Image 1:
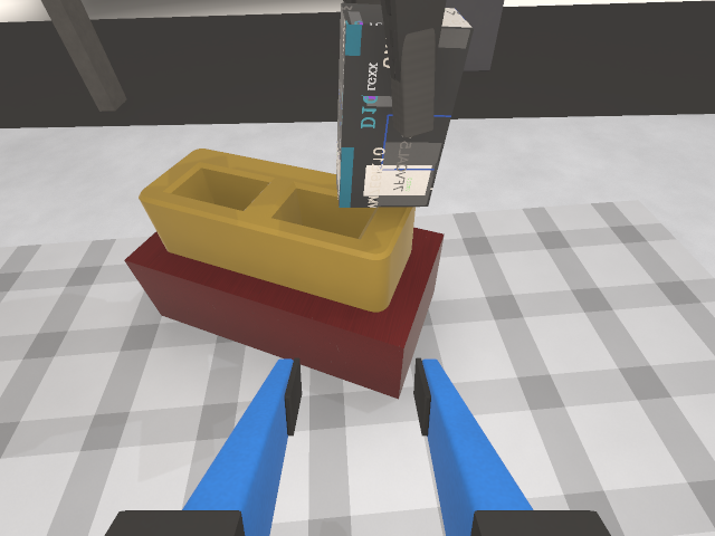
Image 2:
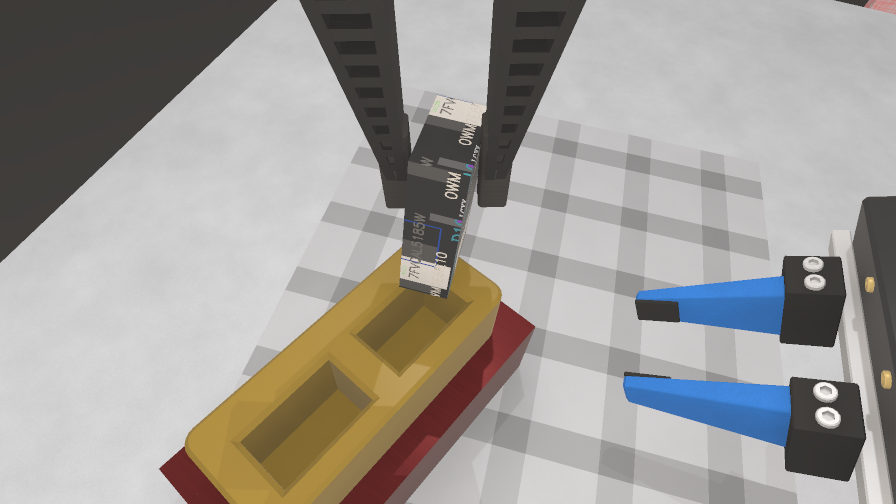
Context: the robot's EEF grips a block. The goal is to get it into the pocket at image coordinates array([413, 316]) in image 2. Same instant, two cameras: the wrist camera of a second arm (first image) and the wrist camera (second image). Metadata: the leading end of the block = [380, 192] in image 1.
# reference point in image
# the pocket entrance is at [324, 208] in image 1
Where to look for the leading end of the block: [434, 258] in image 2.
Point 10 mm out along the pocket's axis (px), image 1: [322, 189]
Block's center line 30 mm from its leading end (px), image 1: [389, 127]
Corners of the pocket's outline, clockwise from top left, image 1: [295, 184], [377, 201], [357, 235], [270, 214]
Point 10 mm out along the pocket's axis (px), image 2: [413, 303]
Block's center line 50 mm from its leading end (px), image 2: [447, 169]
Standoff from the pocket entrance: 7 mm
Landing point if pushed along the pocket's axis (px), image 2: [433, 267]
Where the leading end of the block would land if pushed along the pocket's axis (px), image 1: [380, 206]

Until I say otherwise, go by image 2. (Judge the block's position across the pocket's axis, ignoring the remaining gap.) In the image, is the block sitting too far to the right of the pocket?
Yes

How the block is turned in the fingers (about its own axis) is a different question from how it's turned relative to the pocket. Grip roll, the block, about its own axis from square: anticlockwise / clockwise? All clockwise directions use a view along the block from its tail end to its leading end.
Clockwise

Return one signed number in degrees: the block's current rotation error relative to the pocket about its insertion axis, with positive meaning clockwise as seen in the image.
-27

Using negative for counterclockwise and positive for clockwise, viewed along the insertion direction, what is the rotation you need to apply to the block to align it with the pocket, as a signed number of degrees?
+27°

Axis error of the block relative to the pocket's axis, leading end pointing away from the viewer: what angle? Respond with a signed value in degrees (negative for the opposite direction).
-5

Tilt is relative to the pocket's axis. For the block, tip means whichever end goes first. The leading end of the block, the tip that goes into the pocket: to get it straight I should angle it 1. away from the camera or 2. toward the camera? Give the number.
1

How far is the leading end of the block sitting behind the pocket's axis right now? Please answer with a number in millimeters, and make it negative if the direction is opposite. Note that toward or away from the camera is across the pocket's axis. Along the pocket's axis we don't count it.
24

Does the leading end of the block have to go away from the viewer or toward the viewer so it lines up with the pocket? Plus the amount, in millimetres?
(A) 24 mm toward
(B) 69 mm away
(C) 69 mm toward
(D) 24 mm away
A

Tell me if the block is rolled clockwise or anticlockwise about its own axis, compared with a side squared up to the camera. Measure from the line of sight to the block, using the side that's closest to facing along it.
Clockwise

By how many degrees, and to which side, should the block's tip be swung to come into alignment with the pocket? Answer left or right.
3 degrees, right
